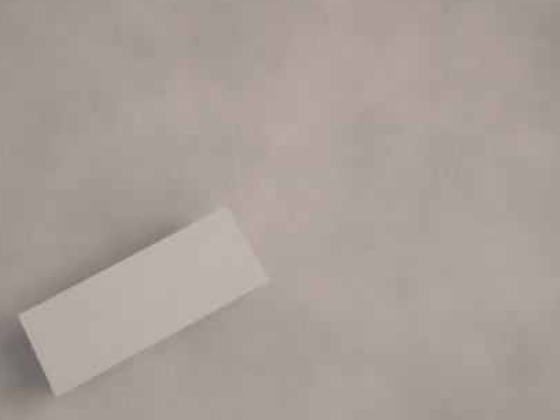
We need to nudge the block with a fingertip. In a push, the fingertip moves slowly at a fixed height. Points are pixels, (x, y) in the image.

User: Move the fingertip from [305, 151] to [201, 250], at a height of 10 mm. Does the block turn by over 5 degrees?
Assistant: No
